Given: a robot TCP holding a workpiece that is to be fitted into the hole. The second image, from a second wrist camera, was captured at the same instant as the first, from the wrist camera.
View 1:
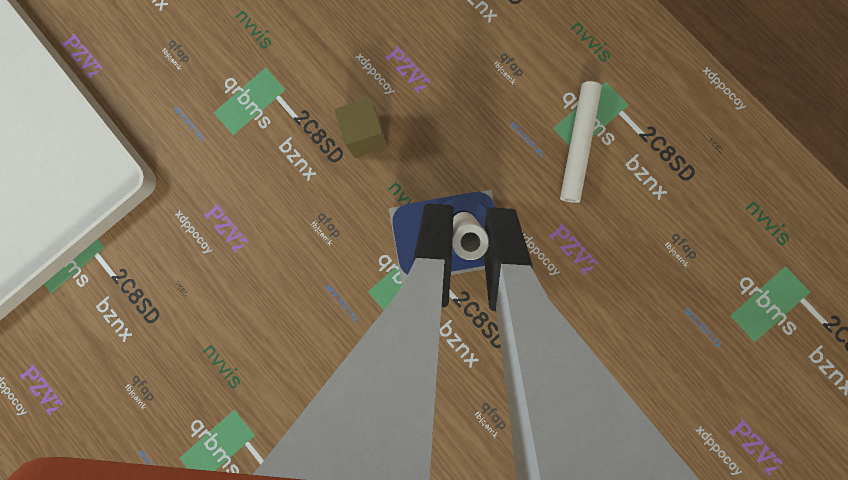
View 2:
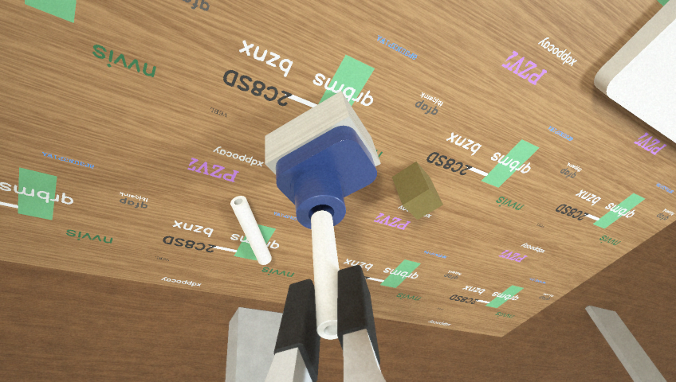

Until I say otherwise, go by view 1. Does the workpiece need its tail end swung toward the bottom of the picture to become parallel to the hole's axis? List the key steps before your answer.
Tip at (464, 224)
50 mm back along its center line: (467, 234)
If it were straight, that would be at (469, 210)
The difference has a component of 24.4 px toward the bottom of the picture
At about 2.65 px/mm, that's 24.4 / 2.65 = 9.2 mm
Its tail end leans asin(9.2 / 50) = 11° that way, so its tip points toward the top of the picture
Answer: No

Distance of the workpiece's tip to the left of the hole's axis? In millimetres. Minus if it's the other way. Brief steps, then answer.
Tip at (464, 224), hole at (463, 225)
Gap along the axis ≈ 4.2 mm
Pushed straight in, it lands at (463, 225)
Its miss has a component of 0.7 px right
Scale that way ≈ 2.06 px/mm
Offset = 0.7 / 2.06 = 0.3 mm
Answer: -0.3

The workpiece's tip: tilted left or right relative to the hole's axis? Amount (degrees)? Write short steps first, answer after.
Tip at (464, 224)
50 mm back along its center line: (467, 234)
If it were straight, that would be at (469, 210)
The difference has a component of 1.8 px left
At about 2.67 px/mm, that's 1.8 / 2.67 = 0.7 mm
Its tail end leans asin(0.7 / 50) = 1° that way, so its tip points right
Answer: Right, 1°
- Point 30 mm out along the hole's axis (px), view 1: (465, 218)
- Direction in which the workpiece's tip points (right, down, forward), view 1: [0.06, -0.10, 0.99]
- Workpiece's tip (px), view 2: (321, 219)
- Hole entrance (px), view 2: (321, 213)
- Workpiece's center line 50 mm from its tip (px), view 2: (327, 286)
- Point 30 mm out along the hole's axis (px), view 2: (327, 256)
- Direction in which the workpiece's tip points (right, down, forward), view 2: [-0.09, -0.54, 0.84]
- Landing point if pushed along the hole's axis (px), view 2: (320, 213)
